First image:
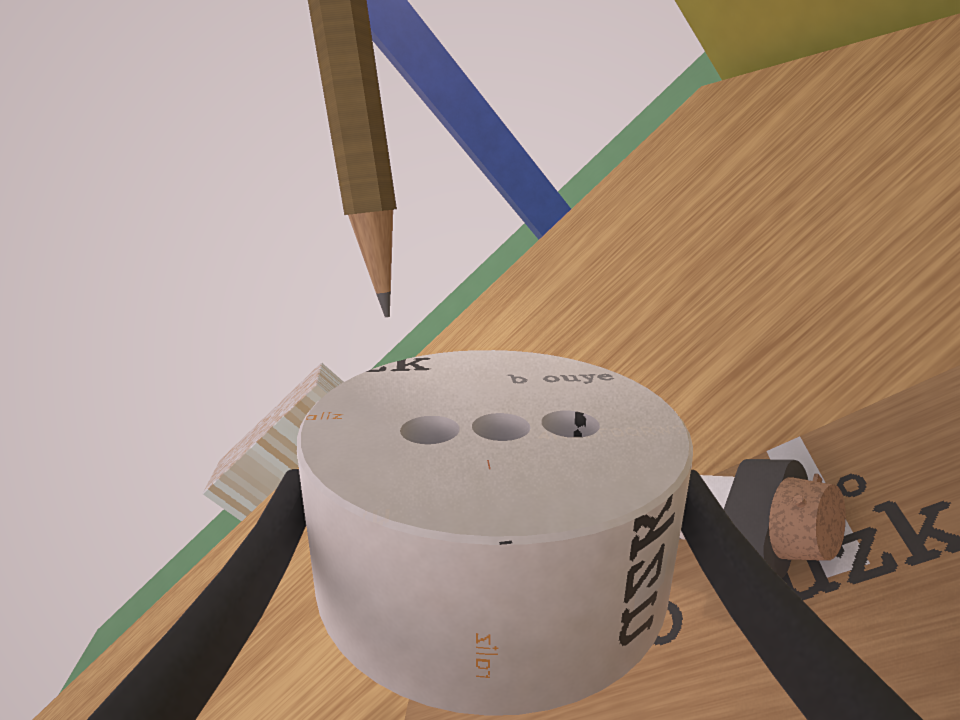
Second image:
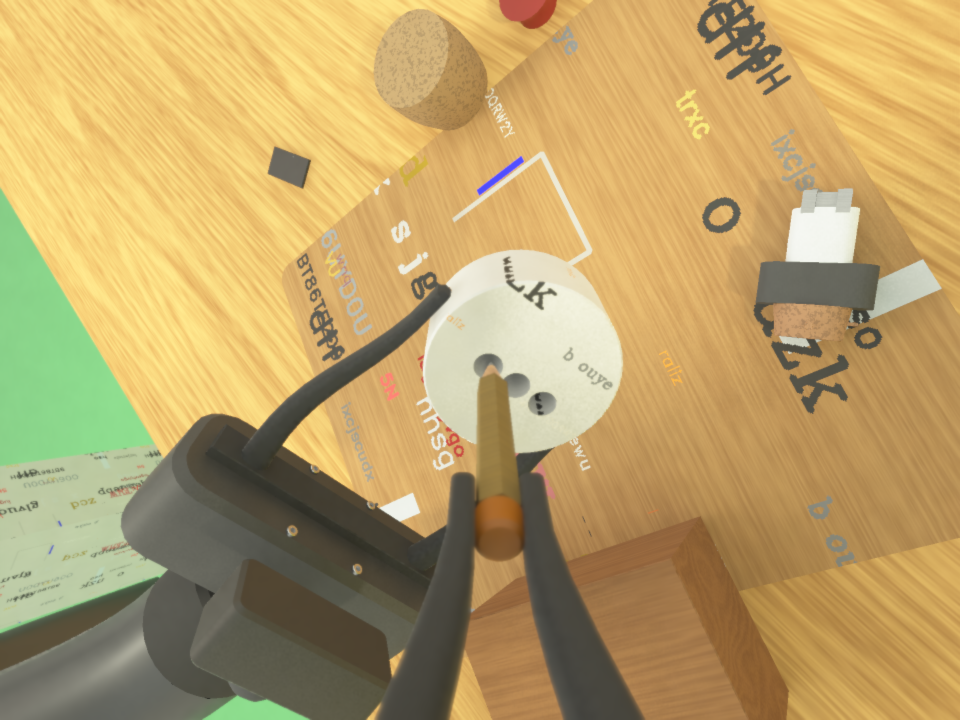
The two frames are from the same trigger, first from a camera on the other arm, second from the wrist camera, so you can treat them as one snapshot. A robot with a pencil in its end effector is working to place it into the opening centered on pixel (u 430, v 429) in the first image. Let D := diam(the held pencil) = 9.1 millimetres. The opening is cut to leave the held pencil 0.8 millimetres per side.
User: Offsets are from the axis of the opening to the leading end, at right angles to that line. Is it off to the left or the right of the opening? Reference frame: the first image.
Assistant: left

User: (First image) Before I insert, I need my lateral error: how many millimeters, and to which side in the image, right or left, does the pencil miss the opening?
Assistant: 7 mm, left

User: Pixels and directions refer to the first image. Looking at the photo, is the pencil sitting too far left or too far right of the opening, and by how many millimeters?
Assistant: Too far left, 7 mm

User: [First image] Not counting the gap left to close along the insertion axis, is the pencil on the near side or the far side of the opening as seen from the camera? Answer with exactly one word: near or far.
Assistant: far

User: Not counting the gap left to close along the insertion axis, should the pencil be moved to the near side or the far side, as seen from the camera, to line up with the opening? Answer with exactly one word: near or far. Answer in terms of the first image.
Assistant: near

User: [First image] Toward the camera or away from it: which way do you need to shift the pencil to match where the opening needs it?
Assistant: Toward

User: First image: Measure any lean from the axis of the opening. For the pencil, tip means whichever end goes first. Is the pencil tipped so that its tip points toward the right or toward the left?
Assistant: Its tip points toward the right.

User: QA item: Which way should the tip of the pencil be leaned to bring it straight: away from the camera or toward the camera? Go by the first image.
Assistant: The tip should be leaned 6° away from the camera.

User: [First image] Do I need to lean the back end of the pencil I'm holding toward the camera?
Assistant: Yes.
